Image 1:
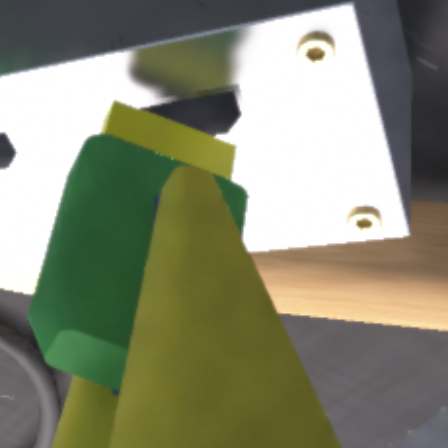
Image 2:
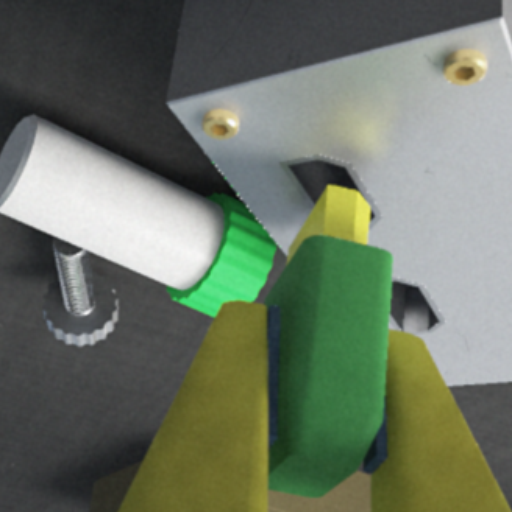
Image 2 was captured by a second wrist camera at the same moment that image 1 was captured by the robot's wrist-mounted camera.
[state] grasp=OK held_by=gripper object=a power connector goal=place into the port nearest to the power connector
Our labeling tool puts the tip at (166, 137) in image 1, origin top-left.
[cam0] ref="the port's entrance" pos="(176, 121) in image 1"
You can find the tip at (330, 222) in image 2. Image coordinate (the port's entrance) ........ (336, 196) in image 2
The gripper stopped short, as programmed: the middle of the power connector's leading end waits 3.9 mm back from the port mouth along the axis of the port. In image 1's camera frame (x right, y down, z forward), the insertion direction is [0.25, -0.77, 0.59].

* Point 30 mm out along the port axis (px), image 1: (142, 286)
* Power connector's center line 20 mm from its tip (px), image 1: (143, 245)
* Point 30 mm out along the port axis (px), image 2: (319, 383)
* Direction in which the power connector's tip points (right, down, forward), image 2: [0.15, -0.91, 0.40]
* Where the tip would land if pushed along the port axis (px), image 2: (332, 199)
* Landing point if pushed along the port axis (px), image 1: (170, 118)

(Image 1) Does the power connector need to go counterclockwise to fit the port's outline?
Yes

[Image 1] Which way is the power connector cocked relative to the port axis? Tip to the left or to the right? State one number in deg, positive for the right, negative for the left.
0
